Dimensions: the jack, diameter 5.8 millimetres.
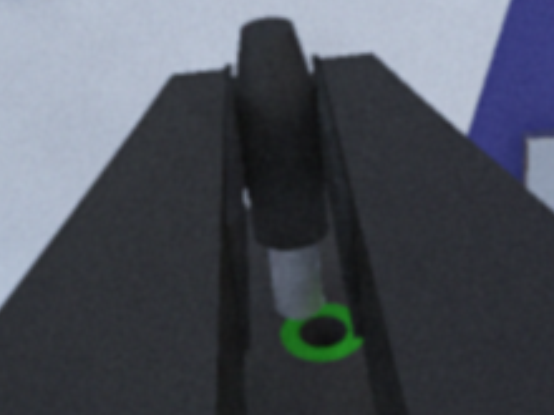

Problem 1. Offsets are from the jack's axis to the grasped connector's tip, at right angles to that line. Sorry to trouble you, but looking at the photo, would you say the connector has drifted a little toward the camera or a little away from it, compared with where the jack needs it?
away

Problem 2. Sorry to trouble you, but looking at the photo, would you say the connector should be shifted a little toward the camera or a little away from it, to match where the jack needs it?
toward

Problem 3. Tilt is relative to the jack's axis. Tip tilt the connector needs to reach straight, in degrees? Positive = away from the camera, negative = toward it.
+3°

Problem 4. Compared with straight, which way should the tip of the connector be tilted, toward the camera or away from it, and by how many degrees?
Away from the camera, 3°

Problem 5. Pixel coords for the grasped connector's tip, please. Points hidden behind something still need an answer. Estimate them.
(300, 309)

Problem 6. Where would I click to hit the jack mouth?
(323, 331)

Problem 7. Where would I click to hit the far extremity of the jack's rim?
(321, 315)

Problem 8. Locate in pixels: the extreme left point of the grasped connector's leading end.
(283, 311)

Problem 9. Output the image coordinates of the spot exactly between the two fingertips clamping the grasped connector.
(277, 110)

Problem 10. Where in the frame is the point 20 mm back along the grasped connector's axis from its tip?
(282, 158)

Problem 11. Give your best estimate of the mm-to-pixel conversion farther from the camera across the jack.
5.8

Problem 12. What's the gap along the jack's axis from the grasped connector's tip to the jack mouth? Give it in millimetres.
2.1 mm

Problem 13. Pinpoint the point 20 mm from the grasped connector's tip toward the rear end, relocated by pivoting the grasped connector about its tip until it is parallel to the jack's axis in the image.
(284, 163)

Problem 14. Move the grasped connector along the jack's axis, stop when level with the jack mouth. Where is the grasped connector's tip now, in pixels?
(301, 324)
